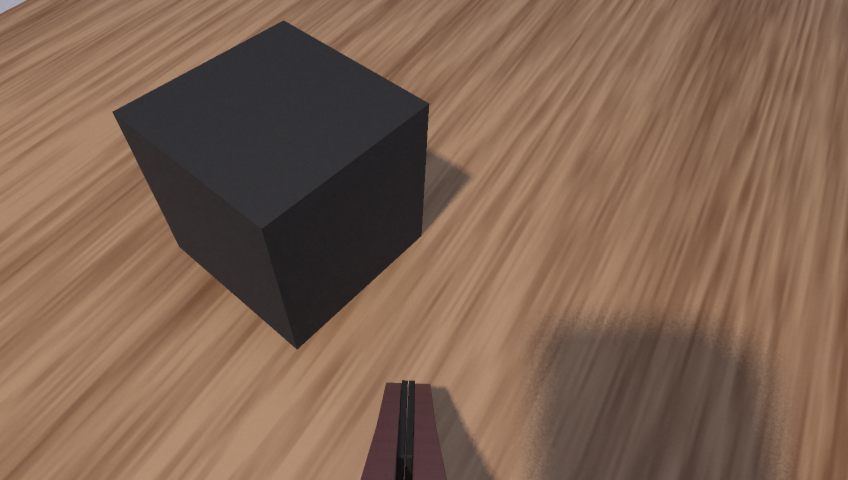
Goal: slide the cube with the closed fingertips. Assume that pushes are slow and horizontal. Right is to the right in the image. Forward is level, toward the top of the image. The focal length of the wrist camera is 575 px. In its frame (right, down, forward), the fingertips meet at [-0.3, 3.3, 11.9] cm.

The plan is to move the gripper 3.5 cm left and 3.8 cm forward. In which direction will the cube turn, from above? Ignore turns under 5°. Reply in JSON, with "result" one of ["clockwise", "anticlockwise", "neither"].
{"result": "clockwise"}

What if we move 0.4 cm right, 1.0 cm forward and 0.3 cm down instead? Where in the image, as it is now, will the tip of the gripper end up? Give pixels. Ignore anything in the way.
[425, 362]
